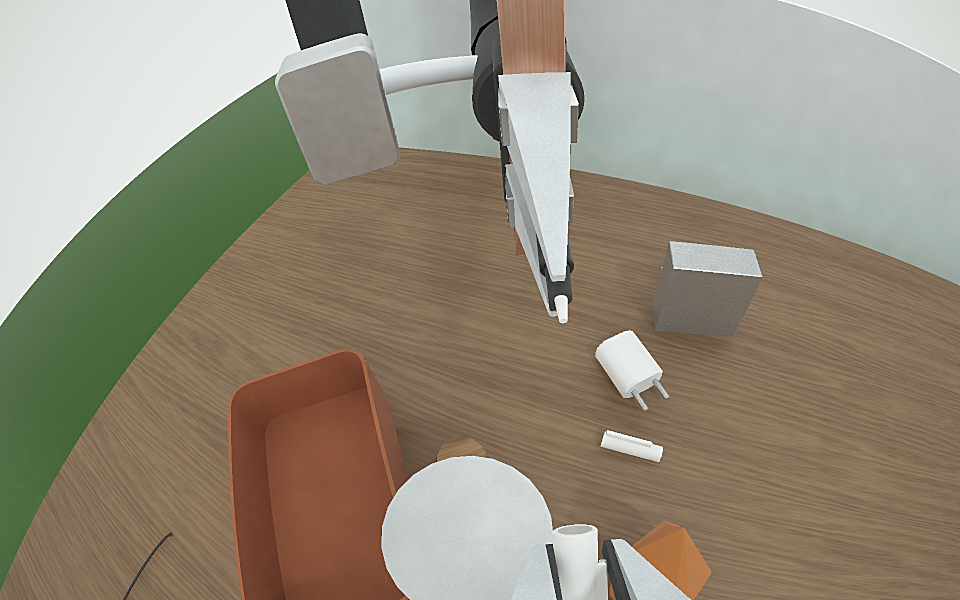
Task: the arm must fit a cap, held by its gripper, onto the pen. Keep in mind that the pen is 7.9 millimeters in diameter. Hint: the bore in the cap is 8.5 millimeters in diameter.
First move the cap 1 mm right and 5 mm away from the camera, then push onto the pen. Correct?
No. That move goes the wrong way. Tilt the cap's tail end 22° toward the camera, pivoting on its leading end. Shift the cap 1 mm right and 5 mm toward the camera. Then push it straight on.
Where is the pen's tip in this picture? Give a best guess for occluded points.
(563, 320)
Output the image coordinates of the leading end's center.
(574, 529)
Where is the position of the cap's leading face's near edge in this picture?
(574, 535)
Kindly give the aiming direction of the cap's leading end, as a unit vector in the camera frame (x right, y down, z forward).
[-0.05, -0.97, 0.25]
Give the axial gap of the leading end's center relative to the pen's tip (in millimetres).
57 mm
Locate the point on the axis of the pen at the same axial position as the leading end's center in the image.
(580, 526)
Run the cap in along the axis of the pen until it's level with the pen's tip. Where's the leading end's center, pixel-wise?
(559, 330)
